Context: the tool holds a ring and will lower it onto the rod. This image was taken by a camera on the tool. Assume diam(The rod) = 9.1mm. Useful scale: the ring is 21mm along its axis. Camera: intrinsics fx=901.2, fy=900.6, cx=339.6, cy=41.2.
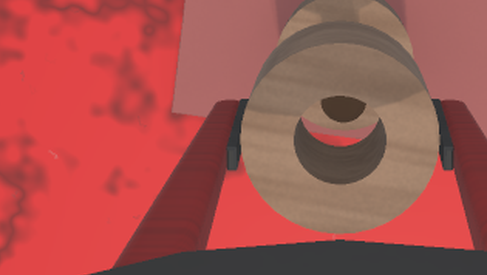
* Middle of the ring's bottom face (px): (340, 106)
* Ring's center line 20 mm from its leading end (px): (340, 138)
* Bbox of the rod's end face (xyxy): [327, 85, 359, 117]
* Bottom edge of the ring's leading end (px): (340, 189)
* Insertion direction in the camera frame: [0.01, -0.15, 0.99]
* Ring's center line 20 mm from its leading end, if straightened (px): (339, 132)
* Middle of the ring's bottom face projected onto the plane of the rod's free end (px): (340, 103)
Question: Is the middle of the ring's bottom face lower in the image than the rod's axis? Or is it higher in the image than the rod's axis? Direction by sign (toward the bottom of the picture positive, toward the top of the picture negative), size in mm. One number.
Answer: +0.4
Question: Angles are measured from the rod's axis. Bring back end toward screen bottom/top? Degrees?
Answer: Toward screen top, 3°
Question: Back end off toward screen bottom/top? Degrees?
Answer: Toward screen bottom, 3°
